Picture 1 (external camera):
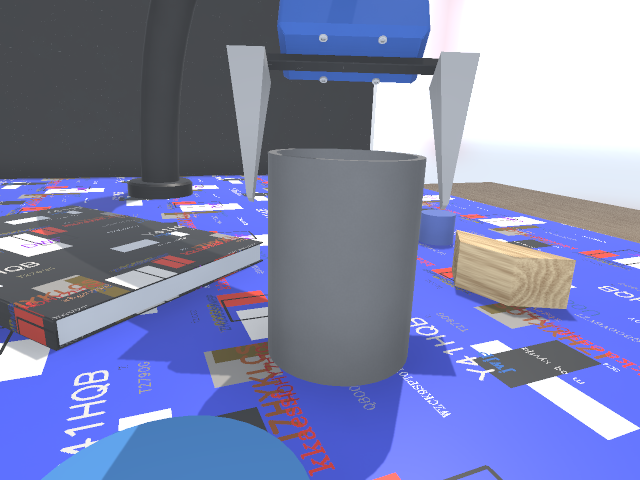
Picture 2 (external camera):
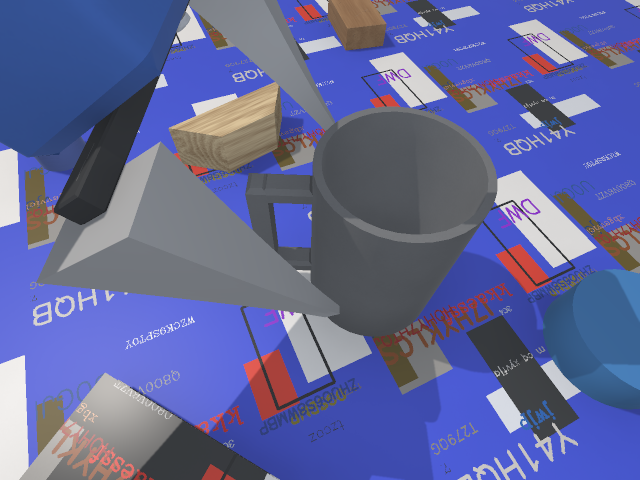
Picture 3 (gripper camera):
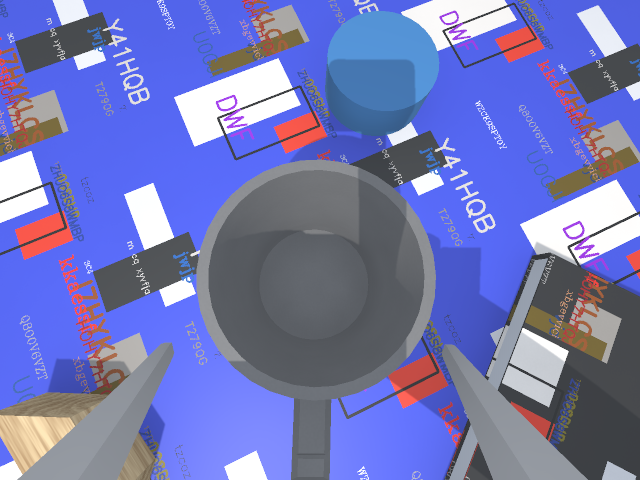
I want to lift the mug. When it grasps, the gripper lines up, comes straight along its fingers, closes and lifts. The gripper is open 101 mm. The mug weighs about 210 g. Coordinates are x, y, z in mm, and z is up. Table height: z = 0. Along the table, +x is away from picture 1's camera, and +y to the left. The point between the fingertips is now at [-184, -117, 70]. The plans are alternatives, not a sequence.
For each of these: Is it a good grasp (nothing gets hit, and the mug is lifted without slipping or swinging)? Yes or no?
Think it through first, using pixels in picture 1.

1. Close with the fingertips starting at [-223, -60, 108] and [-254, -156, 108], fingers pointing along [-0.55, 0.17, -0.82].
Open fingertips: [222, 128] and [470, 139]
Their height above the table: 108 mm
Way in: clear.
Between the pads: nothing. They close 10 mm short of it.
Answer: No

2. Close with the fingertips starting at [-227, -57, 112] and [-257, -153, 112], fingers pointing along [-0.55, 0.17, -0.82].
Open fingertips: [213, 117] and [468, 126]
Their height above the table: 112 mm
Way in: clear.
Between the pads: nothing. They close 22 mm to the side of it.
Answer: No
